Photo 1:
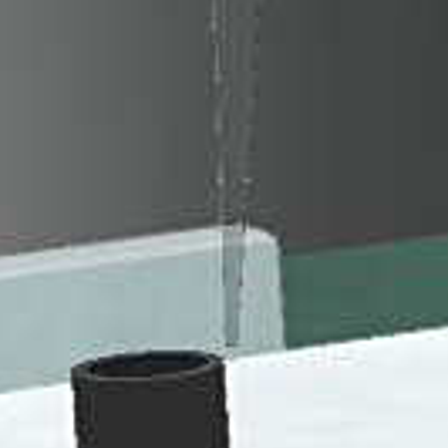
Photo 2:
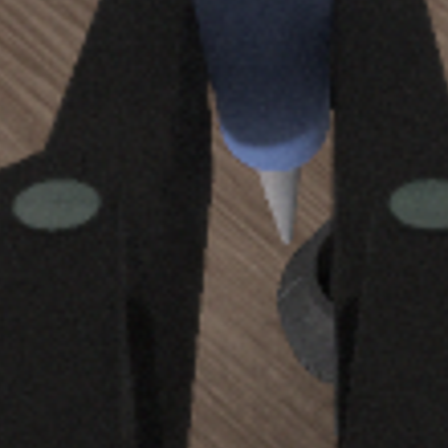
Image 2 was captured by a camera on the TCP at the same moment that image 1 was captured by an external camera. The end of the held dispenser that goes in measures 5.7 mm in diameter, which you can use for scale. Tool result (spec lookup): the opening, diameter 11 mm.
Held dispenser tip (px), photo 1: [231, 346]
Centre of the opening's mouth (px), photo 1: [147, 365]
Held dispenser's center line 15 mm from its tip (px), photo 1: [234, 183]
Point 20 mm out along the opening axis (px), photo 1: [130, 143]
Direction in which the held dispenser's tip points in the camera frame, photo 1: [-0.01, 0.98, 0.21]
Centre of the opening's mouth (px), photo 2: [362, 267]
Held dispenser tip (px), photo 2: [287, 239]
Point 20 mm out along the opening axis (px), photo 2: [366, 249]
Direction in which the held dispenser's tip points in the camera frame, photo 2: [0.00, 0.39, 0.92]
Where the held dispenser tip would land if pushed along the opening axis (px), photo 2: [287, 239]
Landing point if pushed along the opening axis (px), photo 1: [231, 348]
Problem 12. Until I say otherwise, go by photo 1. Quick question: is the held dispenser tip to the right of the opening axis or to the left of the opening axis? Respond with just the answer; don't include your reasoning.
Right
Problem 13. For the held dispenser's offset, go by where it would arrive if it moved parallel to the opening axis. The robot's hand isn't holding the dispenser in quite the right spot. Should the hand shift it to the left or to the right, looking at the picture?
It should shift it to the left.
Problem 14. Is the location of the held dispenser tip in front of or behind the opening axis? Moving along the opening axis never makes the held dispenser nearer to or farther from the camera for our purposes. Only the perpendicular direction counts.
Behind
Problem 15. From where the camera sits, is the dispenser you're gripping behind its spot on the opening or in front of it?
Behind
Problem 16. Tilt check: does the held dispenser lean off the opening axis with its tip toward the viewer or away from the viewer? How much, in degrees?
3° away
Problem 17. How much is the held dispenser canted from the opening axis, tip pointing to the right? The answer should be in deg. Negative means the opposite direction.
-5
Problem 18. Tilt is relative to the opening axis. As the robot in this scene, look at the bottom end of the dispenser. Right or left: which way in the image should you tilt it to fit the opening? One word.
right
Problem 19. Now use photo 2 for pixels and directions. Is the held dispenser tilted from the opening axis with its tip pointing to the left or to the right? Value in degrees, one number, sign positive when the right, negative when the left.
0
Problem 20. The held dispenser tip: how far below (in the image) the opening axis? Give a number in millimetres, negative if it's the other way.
-3.2
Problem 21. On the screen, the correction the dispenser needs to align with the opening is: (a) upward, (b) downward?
(b) downward
